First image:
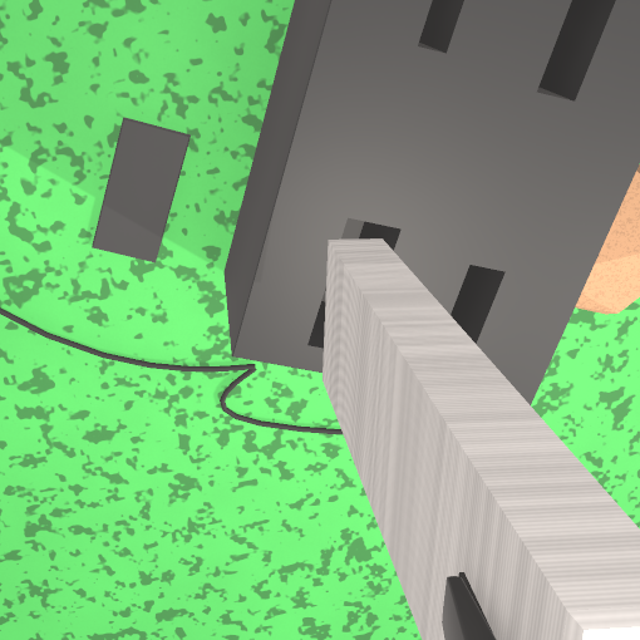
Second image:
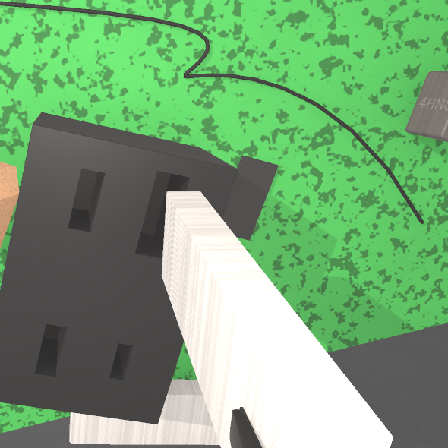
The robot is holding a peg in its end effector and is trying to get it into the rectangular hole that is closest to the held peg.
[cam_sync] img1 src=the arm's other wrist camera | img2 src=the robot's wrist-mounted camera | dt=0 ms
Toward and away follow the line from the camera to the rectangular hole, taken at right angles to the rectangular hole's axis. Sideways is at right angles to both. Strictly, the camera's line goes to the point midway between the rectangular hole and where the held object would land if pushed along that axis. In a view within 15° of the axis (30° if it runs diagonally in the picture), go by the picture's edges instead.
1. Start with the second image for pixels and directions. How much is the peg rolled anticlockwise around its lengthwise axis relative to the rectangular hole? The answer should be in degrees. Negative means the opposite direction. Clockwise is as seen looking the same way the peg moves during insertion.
+13

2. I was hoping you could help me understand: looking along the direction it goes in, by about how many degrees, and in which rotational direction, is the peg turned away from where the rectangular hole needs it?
13° counterclockwise

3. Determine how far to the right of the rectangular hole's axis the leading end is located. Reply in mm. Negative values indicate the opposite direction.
+4.5

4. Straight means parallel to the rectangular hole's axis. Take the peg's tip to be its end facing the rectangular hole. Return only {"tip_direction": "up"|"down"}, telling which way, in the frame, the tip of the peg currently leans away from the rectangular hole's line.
{"tip_direction": "up"}

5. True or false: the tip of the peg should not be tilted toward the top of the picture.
True

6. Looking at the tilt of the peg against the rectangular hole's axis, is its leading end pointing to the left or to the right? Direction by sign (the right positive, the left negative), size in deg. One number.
+1

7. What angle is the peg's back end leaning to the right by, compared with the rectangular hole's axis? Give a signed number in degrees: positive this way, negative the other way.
-1

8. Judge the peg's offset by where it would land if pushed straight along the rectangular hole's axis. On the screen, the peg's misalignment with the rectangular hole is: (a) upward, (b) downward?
(b) downward

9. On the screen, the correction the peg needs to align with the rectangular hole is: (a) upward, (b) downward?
(a) upward

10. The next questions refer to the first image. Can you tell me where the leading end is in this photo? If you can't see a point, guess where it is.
[350, 309]

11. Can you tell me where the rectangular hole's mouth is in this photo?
[353, 288]

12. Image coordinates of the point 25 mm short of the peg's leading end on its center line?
[375, 353]

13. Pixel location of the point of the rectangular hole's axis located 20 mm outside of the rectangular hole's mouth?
[369, 323]

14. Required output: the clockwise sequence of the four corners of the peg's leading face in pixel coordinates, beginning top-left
[331, 242], [376, 241], [368, 372], [325, 373]

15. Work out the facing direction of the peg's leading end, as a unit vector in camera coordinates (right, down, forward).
[-0.06, -0.25, 0.97]

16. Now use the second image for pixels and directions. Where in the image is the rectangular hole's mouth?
[162, 216]

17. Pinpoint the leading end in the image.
[179, 233]

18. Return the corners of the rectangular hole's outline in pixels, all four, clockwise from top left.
[157, 170], [190, 177], [166, 259], [134, 253]

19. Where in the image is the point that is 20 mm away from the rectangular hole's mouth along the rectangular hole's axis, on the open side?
[171, 231]

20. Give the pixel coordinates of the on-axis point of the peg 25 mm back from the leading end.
[194, 262]

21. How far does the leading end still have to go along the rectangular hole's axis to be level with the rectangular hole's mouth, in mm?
16.6 mm

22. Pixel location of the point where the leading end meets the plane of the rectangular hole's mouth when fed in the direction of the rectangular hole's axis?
[170, 220]

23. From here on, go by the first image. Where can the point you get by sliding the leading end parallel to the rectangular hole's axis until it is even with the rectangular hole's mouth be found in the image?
[338, 281]

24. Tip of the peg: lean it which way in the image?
Right

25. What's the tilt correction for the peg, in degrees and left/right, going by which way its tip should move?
3° right
